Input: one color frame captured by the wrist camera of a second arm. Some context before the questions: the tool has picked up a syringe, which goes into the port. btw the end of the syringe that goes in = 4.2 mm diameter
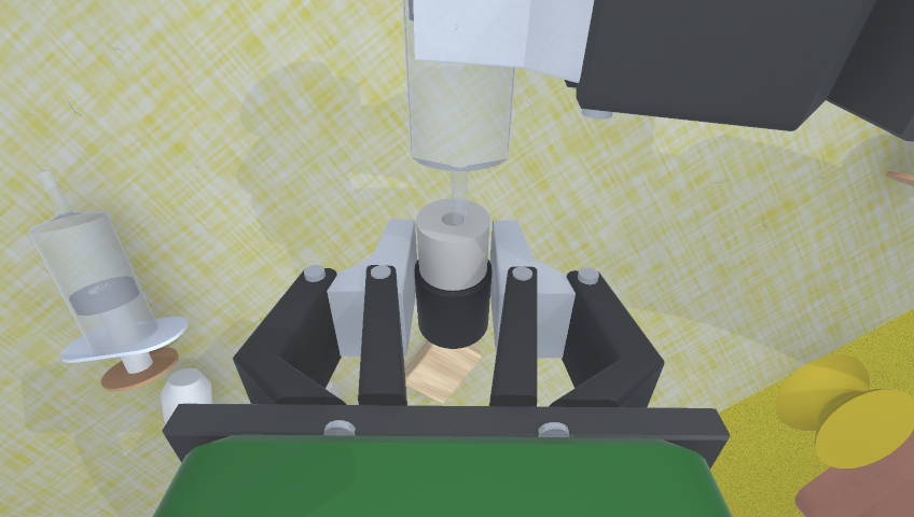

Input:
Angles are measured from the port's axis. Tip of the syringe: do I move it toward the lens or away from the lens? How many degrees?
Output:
Away from the lens, 7°
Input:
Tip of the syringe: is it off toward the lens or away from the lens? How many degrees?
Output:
Toward the lens, 7°
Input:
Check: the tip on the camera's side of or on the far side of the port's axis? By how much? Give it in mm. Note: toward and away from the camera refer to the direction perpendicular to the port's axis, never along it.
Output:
1.7 mm to the camera's side
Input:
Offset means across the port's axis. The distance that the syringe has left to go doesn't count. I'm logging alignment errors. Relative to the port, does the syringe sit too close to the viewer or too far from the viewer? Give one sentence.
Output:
It sits too close to the viewer.
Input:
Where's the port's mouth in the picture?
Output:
(453,219)
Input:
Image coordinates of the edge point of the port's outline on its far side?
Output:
(453,212)
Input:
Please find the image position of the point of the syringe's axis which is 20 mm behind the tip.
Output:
(459,146)
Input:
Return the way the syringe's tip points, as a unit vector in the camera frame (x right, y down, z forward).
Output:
[-0.01, 0.83, 0.55]
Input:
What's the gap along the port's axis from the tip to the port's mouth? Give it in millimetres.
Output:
0.3 mm
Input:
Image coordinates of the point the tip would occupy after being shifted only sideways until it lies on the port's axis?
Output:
(453,218)
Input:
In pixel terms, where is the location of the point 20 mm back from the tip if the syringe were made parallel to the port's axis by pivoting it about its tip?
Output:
(459,151)
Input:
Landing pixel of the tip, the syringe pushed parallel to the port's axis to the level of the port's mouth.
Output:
(458,222)
